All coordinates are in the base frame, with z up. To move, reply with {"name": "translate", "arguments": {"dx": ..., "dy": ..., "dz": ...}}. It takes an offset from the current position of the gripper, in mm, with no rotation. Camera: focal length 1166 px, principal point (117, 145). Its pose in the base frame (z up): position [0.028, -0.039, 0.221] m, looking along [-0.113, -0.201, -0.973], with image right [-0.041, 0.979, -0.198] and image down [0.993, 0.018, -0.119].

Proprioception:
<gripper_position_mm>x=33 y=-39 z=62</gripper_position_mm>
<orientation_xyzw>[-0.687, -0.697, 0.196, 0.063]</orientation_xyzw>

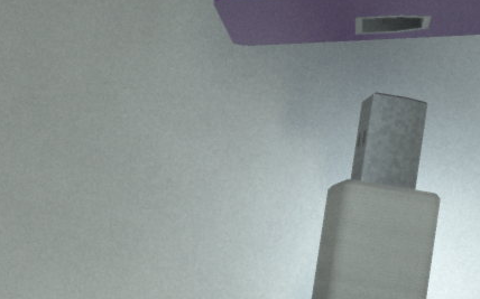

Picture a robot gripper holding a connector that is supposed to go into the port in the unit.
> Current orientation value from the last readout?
[-0.687, -0.697, 0.196, 0.063]
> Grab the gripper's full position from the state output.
x=33 y=-39 z=62
